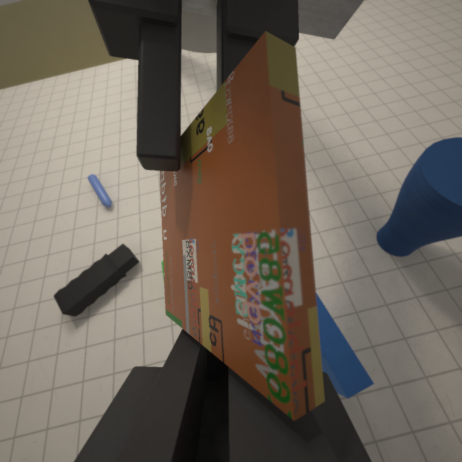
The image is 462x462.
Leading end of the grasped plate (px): (212, 340)
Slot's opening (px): (212, 362)
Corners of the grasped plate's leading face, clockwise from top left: (165, 315), (182, 311), (324, 402), (294, 422)
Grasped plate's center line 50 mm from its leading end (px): (202, 161)
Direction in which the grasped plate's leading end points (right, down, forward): [0.06, 1.00, -0.06]
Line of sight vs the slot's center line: 63 degrees
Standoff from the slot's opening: 4.3 mm
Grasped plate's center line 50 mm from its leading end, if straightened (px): (212, 161)
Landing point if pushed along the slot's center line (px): (212, 357)
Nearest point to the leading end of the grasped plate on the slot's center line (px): (212, 345)

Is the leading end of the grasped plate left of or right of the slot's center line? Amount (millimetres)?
0.0 mm

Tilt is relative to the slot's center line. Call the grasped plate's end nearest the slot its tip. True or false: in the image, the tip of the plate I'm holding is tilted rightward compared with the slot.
True

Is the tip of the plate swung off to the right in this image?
Yes.

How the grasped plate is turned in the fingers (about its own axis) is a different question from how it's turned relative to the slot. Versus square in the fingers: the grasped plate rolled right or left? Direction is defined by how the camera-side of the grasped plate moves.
Right

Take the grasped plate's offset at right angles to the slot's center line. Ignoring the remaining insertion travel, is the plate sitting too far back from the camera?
Yes.

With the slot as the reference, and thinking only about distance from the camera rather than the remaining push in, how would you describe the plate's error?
Further from the camera than the target

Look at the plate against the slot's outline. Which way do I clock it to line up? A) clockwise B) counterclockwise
A
